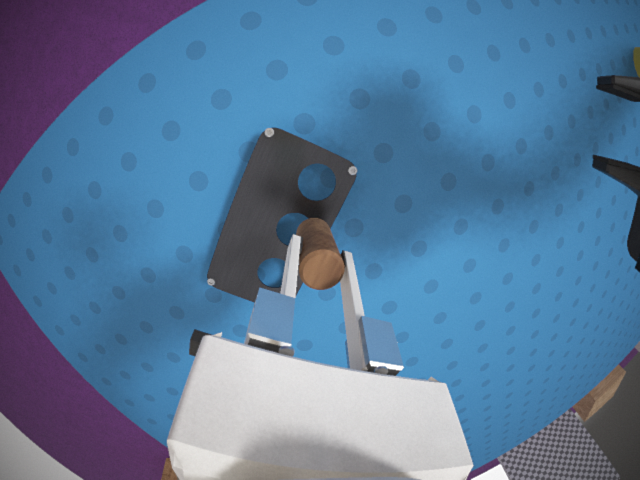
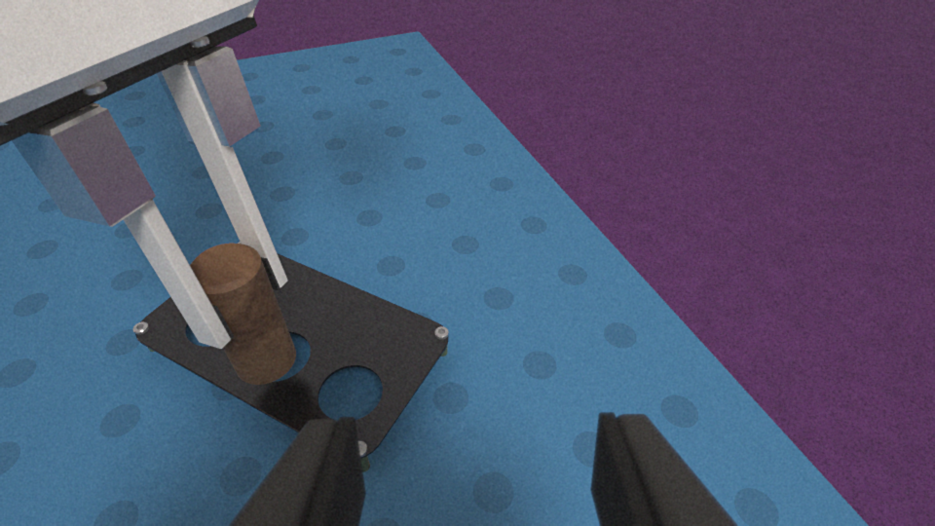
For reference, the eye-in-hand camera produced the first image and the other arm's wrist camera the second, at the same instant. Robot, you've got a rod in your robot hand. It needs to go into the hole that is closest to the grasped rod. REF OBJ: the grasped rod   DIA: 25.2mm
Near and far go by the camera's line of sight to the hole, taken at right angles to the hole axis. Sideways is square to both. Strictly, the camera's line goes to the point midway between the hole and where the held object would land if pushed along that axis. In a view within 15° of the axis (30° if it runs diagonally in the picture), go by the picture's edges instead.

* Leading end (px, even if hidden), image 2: [267, 361]
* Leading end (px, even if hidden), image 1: [313, 233]
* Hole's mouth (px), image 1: [294, 230]
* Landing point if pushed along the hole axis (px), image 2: [275, 380]
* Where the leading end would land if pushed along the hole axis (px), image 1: [311, 226]
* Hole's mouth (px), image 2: [279, 355]
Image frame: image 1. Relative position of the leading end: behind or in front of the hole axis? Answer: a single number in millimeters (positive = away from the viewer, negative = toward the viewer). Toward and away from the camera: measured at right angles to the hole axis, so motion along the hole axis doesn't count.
-0.8
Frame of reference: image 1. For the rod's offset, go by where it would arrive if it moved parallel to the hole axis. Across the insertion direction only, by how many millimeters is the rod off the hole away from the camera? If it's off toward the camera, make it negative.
-0.8 mm
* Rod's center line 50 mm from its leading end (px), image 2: [230, 282]
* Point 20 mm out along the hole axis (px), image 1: [295, 239]
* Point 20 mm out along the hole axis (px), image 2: [268, 329]
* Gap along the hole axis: 14.7 mm
